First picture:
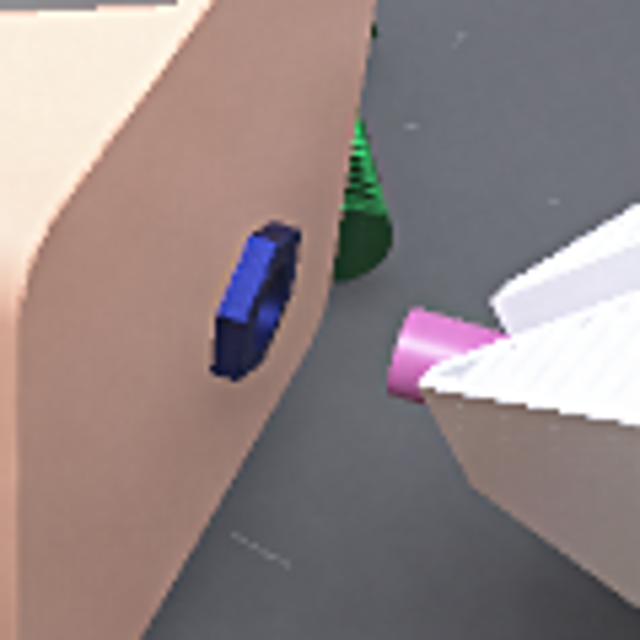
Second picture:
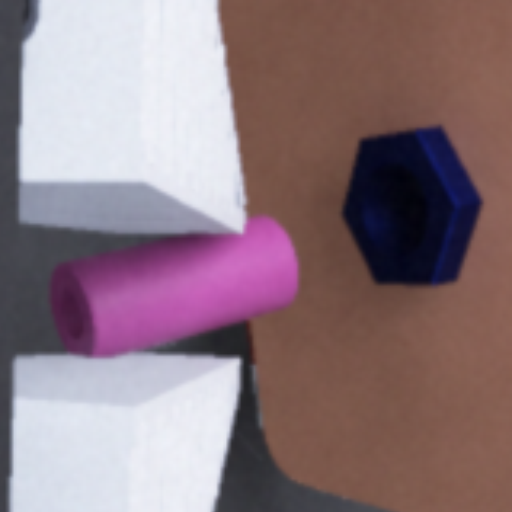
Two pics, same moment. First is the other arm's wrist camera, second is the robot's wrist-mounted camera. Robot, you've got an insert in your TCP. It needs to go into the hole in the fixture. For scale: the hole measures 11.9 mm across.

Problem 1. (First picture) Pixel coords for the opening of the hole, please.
(271, 306)
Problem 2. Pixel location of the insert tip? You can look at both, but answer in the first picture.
(400, 351)
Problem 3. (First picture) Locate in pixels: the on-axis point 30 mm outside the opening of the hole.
(496, 383)
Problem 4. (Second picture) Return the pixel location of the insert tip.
(268, 263)
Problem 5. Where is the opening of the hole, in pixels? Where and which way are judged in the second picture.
(394, 210)
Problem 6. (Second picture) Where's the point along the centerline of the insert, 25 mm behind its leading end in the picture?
(83, 311)
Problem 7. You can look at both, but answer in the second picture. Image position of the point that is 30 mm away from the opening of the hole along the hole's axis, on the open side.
(186, 245)
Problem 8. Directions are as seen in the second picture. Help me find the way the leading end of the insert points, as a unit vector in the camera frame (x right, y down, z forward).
[0.86, -0.24, 0.45]
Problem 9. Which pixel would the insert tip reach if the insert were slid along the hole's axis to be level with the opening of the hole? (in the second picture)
(375, 243)
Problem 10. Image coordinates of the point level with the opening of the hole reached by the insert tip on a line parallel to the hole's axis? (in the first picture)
(279, 309)
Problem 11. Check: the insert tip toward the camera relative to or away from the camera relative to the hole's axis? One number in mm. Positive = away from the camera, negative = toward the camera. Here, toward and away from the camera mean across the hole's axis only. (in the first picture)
5.8
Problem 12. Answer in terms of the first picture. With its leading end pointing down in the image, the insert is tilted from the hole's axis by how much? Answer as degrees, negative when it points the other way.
3
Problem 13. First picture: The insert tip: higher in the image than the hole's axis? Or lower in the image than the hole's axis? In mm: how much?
0.0 mm
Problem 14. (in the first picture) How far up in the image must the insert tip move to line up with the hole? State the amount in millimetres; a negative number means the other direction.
0.0
